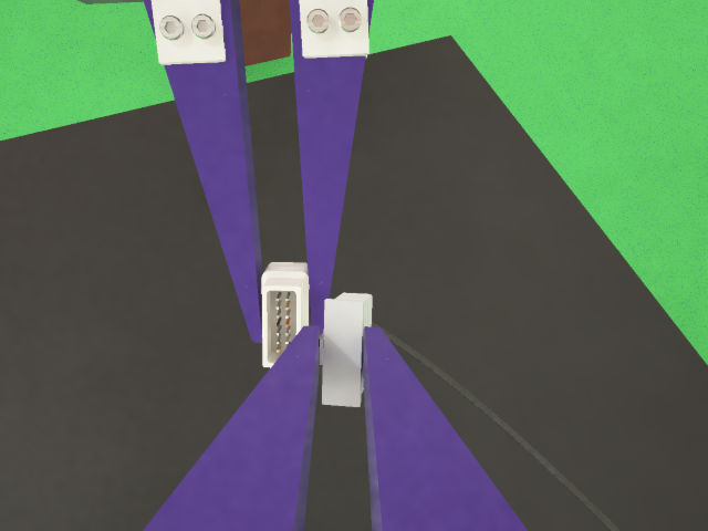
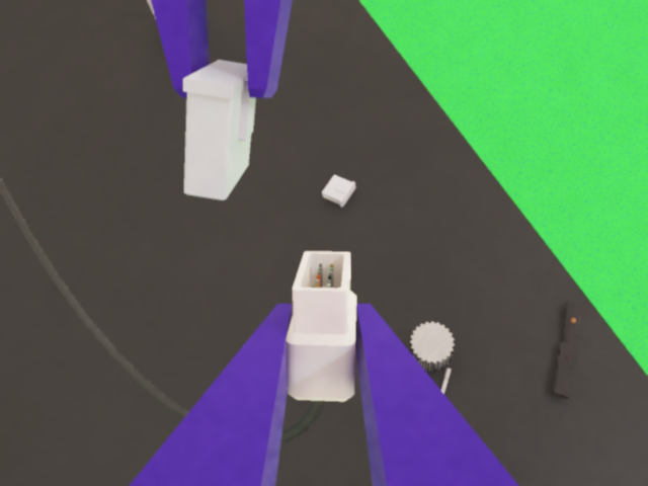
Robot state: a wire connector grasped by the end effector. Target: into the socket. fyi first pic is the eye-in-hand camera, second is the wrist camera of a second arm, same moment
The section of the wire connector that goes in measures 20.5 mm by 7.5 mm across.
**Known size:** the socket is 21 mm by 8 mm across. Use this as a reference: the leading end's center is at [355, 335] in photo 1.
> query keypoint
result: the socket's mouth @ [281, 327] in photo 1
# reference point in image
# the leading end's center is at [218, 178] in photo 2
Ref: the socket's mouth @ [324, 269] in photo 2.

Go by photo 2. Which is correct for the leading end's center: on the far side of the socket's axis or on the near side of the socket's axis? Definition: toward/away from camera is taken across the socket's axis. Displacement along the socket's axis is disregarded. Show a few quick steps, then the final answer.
Photo 2: leading end at [218, 178], socket at [324, 269]
Photo 1: leading end at [355, 335], socket at [281, 327]
Let g be the gap along the axis, d the offset away from photo 2's camera, and s the offset to the right in photo 2
s ≈ -20.4 mm
In photo 2 it looks 17.4 mm out along the axis: 0.94 g + 0.34 d + 0.03 s = 17.4
In photo 1 it looks -3.4 mm out along the axis: 0.34 g + 0.84 d + 0.42 s = -3.4
Solving: g = 19.8 mm, d = -1.9 mm
Answer: Near side

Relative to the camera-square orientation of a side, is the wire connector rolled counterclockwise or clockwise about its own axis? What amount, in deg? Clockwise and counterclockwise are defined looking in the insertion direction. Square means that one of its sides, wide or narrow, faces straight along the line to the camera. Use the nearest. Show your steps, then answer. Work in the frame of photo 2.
Across its leading end, its midline runs from [199, 175] to [238, 181]
Square to the camera, that would run from [198, 177] to [238, 180]
So it's rolled about 13° clockwise
Answer: Clockwise, 13°

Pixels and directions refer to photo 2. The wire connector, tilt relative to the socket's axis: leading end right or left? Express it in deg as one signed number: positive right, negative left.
-8

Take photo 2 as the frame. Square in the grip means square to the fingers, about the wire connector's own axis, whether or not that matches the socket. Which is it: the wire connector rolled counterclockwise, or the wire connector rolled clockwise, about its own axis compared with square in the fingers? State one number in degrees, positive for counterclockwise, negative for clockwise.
-1

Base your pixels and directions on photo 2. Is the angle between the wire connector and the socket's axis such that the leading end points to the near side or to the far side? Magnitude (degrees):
Far side, 10°

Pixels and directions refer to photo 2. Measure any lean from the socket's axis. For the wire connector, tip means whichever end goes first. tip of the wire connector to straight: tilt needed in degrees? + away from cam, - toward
-10°

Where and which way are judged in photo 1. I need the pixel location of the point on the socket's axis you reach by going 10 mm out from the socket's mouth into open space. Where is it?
[277, 340]

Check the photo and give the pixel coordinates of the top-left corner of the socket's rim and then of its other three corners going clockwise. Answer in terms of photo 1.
[266, 290], [296, 290], [296, 363], [267, 363]

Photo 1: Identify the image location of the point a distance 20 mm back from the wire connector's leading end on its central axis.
[342, 353]

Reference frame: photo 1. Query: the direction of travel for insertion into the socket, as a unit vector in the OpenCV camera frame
[-0.01, -0.23, 0.97]

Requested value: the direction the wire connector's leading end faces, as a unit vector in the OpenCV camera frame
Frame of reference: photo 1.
[0.14, -0.07, 0.99]

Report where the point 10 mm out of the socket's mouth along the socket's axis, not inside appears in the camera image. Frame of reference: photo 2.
[323, 223]

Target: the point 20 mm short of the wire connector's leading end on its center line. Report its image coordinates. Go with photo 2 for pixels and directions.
[225, 71]

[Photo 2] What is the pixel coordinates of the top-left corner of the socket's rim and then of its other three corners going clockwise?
[309, 253], [344, 253], [341, 288], [299, 287]

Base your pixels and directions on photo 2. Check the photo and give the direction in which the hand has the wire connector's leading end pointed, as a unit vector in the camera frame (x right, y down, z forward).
[-0.14, 0.88, 0.44]

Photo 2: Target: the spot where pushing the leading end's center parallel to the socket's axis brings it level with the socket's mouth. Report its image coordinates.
[224, 275]

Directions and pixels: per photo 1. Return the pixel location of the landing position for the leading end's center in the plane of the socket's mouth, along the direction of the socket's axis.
[354, 310]

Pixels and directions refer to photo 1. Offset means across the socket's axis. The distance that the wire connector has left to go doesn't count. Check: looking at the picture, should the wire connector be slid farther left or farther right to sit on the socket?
Farther left

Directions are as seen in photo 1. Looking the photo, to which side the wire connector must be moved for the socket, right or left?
Left
